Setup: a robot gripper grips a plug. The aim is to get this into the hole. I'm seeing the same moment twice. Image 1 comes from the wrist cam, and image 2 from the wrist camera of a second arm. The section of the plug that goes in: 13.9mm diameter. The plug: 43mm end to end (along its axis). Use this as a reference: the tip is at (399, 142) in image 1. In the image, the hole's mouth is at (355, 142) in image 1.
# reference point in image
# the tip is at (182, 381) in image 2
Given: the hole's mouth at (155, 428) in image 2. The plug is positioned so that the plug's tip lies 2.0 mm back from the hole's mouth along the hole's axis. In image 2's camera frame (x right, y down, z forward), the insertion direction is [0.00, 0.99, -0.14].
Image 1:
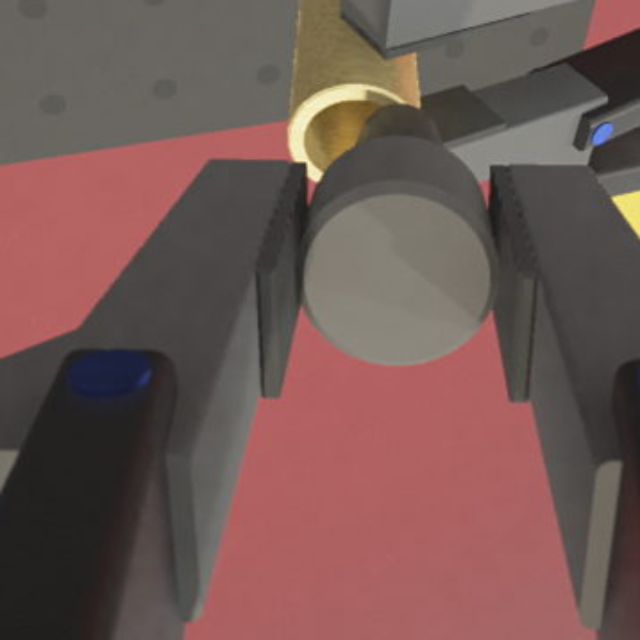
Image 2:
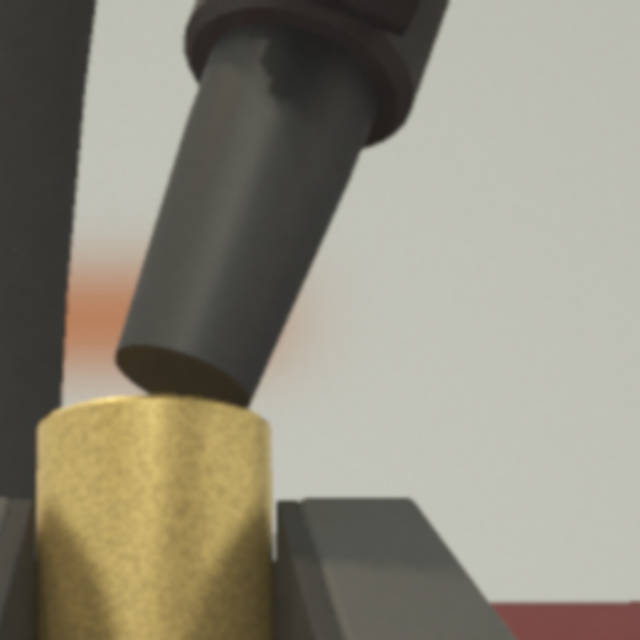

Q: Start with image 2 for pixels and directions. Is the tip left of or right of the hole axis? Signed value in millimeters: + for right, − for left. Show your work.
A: Tip at (182, 381), hole at (155, 428)
Gap along the axis ≈ 2.0 mm
Pushed straight in, it lands at (182, 407)
Its miss has a component of 27.0 px right
Scale that way ≈ 12.77 px/mm
Offset = 27.0 / 12.77 = 2.1 mm
=> 2.1
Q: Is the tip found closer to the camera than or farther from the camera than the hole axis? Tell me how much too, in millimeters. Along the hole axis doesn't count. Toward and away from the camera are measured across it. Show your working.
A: Image 2: tip at (182, 381), hole at (155, 428)
Image 1: tip at (399, 142), hole at (355, 142)
Let g be the gap along the axis, d the offset away from image 2's camera, and s the offset to the right in image 2
s ≈ 2.1 mm
In image 2 it looks 3.5 mm out along the axis: 0.96 g - 0.27 d = 3.5
In image 1 it looks 6.0 mm across the axis (right is positive): -1.0 d + 0.09 s = 6.0
Solving: g = 2.0 mm, d = -5.8 mm
=> 5.8 mm closer
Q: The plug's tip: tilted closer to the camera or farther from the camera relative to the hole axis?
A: closer
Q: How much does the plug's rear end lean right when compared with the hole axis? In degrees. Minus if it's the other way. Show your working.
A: Tip at (182, 381)
30 mm back along its center line: (304, 55)
If it were straight, that would be at (180, 18)
The difference has a component of 124.7 px right
At about 12.44 px/mm, that's 124.7 / 12.44 = 10.0 mm
Its rear end leans asin(10.0 / 30) = 19° that way, so its tip points left
=> 19
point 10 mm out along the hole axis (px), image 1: (355, 189)
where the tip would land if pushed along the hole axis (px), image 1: (398, 133)
